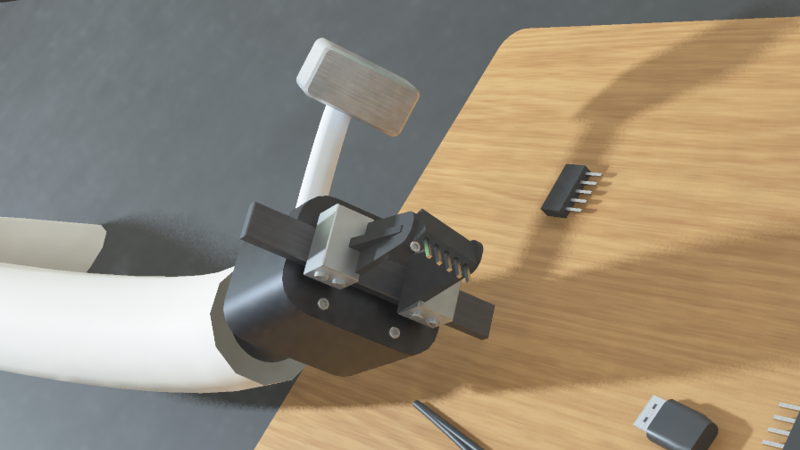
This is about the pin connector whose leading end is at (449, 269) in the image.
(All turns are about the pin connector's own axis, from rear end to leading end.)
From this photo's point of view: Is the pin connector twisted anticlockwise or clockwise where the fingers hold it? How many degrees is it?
Clockwise, 10°
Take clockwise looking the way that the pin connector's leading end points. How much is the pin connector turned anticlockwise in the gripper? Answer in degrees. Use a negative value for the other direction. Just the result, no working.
10
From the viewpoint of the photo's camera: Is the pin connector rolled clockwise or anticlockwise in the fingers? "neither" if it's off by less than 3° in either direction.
Clockwise
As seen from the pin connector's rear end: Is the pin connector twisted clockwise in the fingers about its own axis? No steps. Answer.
No
